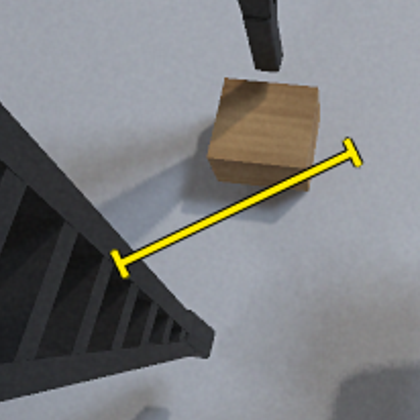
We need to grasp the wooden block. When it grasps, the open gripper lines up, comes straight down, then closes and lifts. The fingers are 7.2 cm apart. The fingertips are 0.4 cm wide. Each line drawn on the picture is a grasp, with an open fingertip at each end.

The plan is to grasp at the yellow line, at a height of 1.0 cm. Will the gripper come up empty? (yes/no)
yes
